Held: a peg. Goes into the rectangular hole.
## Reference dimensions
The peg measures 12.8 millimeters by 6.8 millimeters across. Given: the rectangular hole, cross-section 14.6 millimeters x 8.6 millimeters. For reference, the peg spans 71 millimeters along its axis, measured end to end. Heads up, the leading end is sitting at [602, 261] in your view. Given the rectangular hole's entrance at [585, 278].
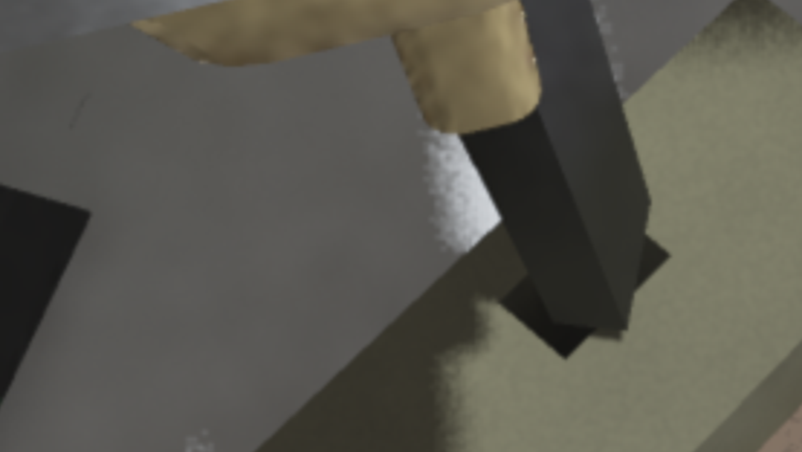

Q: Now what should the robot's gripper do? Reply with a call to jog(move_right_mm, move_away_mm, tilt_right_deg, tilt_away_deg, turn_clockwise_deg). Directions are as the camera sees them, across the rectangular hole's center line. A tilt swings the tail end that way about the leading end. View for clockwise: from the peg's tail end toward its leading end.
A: jog(-1.7, 0.5, 8, 3, 33)
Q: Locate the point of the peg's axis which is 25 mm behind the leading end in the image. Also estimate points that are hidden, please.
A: [550, 128]
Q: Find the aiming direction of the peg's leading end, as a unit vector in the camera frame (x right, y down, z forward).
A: [0.12, 0.25, 0.96]
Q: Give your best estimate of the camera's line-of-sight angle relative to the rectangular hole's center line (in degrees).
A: 27°
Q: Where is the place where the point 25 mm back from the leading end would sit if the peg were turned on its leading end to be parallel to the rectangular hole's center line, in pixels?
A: [592, 110]
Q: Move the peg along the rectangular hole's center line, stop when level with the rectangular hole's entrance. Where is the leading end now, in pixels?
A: [604, 282]
